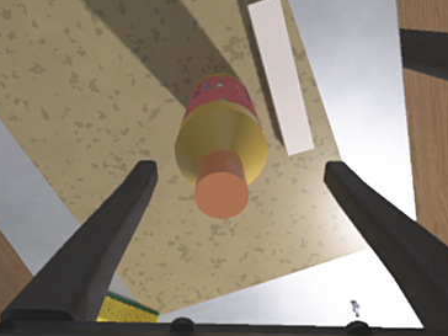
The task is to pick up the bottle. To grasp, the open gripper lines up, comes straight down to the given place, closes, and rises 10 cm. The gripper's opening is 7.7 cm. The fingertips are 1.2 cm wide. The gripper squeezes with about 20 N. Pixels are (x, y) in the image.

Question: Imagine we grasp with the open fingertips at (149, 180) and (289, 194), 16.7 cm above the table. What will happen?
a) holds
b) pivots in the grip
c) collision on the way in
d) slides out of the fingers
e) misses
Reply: a
